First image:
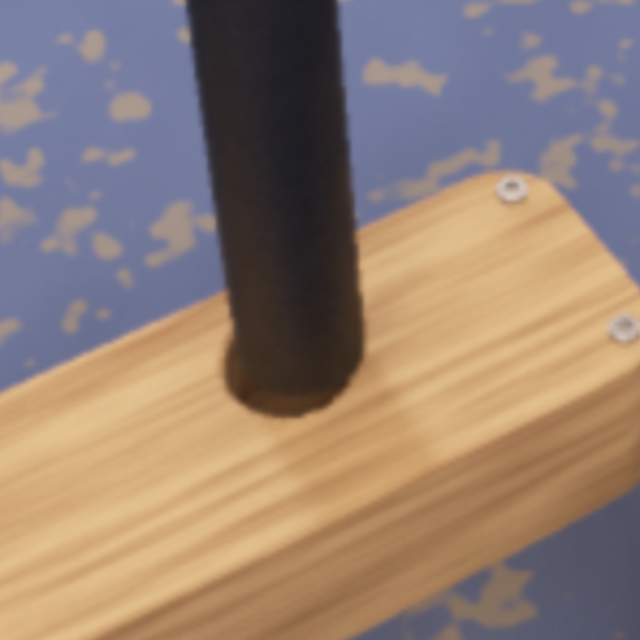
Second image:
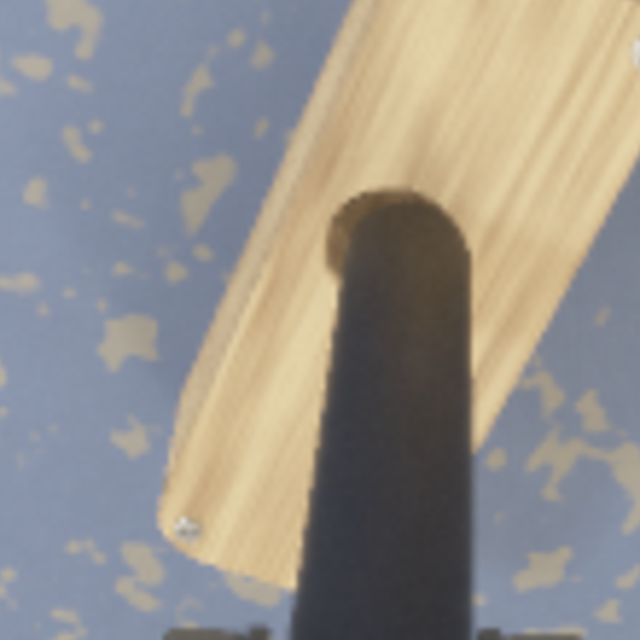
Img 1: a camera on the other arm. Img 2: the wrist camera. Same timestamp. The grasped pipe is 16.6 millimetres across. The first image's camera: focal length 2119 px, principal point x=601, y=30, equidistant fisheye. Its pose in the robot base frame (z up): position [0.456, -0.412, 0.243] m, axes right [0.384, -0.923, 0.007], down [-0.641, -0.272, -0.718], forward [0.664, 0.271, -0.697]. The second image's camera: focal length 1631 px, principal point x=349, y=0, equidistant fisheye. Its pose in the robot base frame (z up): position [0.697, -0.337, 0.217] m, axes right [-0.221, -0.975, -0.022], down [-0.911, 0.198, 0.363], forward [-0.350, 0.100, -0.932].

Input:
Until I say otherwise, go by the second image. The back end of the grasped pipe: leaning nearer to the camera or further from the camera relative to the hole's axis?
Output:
Nearer
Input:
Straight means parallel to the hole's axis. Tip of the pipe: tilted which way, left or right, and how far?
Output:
2° to the right
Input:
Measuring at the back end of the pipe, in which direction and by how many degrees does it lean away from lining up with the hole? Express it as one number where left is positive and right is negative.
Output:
+2°
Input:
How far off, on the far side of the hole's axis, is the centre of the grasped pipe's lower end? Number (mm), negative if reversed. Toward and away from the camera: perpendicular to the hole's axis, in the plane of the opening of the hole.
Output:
-0.5
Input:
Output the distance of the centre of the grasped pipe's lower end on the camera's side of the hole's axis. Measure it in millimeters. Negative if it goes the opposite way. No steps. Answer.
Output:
0.5
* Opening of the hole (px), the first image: x=288, y=359
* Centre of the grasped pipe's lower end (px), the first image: x=300, y=345
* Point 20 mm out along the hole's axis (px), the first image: x=270, y=258
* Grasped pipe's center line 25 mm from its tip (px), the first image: x=283, y=202
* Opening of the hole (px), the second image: x=390, y=248
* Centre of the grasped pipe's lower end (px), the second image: x=407, y=259
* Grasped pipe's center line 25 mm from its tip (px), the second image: x=401, y=353
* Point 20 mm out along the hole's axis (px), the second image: x=390, y=329
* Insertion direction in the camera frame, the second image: [0.02, -0.36, 0.93]
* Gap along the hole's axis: 3.9 mm
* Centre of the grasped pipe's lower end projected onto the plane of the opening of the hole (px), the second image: x=406, y=244
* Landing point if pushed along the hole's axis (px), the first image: x=303, y=364
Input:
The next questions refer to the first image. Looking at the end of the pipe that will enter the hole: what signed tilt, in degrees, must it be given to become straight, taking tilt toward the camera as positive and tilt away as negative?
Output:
-4°
